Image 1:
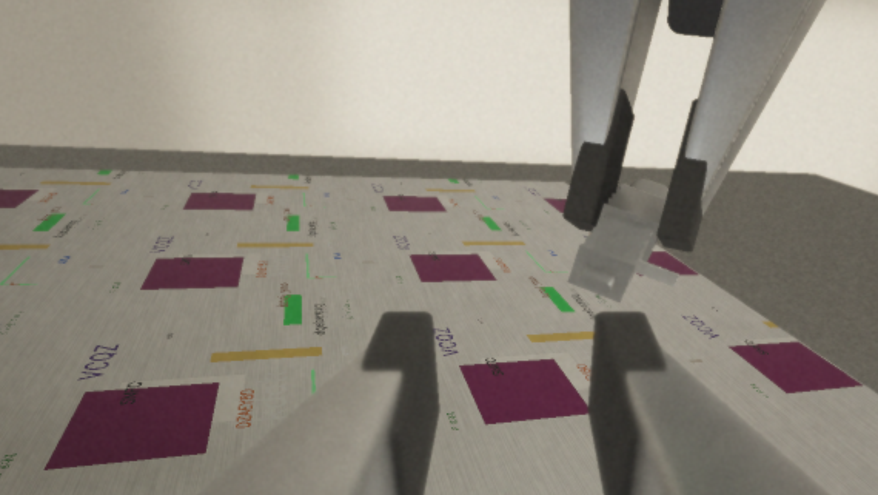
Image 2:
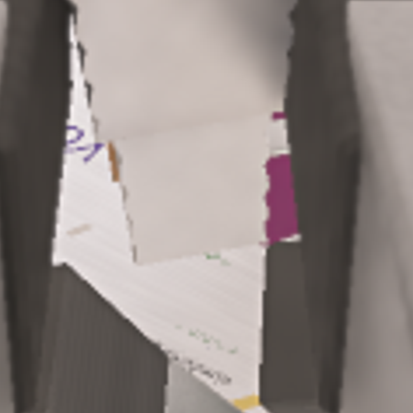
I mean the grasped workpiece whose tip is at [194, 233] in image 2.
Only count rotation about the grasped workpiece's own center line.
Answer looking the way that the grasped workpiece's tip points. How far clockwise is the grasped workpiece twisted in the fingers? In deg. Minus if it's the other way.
-10

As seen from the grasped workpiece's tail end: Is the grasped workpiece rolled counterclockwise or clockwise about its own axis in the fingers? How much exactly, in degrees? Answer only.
10° counterclockwise

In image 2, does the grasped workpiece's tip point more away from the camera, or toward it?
away

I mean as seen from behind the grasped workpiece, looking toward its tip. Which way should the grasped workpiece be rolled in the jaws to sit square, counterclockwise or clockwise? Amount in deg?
10° clockwise
